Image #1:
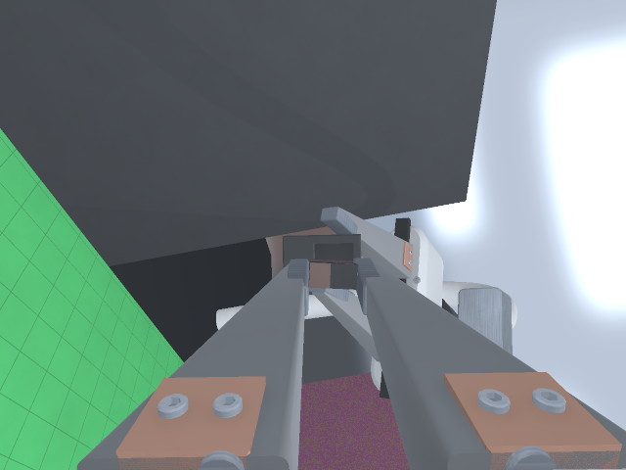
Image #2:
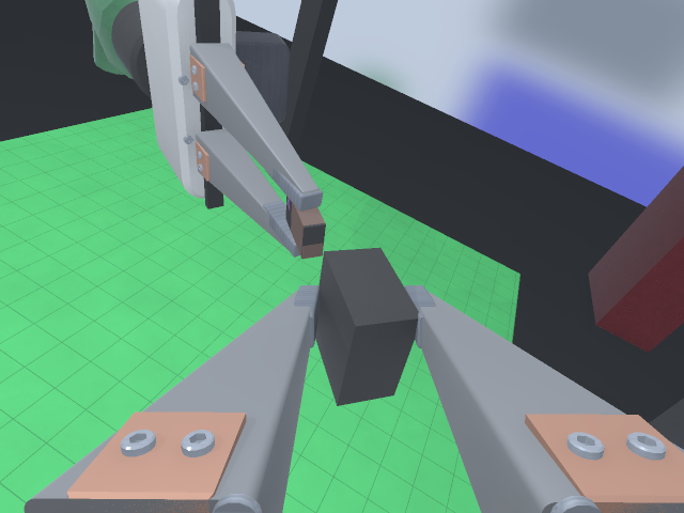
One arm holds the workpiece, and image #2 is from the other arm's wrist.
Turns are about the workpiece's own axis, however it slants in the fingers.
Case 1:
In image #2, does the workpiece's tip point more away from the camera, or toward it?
toward
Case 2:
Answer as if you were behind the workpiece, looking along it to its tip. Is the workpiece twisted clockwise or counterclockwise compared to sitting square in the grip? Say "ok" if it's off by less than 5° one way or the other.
ok
